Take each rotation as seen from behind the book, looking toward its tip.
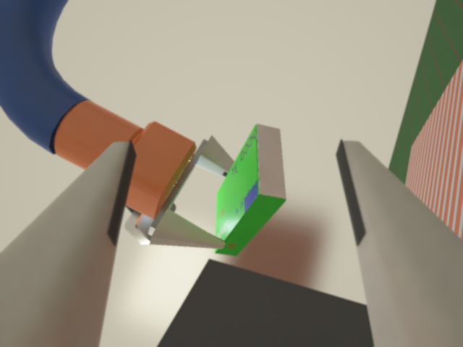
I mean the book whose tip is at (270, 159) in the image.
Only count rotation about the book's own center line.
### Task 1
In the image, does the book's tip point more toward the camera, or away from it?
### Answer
Toward
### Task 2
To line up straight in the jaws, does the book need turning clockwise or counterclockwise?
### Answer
Counterclockwise
